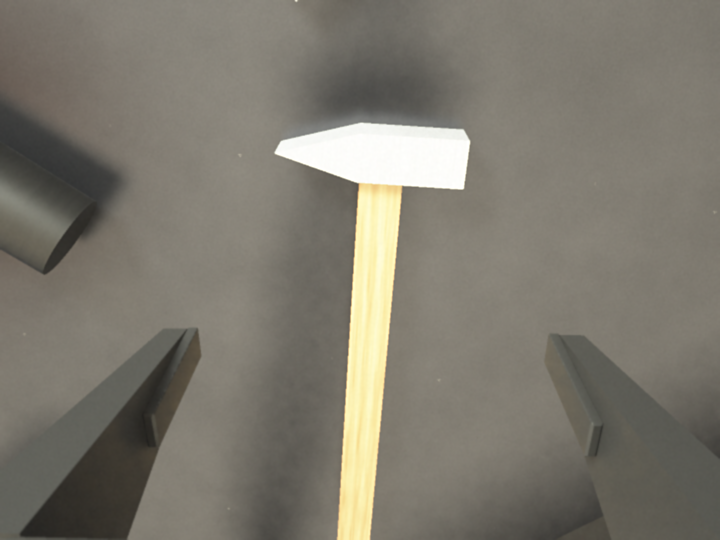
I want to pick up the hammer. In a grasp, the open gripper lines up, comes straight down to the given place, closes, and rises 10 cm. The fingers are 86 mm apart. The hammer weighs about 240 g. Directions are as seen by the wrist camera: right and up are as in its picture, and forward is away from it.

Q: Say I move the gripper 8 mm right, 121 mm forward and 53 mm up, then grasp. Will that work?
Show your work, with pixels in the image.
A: Open fingertips: [287, 191] and [480, 193]
Their height above the table: 7 mm
Way in: clear.
The fingers overlap it by 9 mm from their tips.
Width at the pads: 18 mm
Once gripped, the pads press on it head-on.
Weight: about 240 g
Center of mass: [384, 195], 2 mm horizontally from the middle of where it's gripped
The pads can hold that.
Answer: Yes.

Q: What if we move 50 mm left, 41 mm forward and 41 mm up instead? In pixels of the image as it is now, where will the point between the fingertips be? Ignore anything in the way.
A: [210, 200]

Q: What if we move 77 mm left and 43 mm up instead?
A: [63, 172]
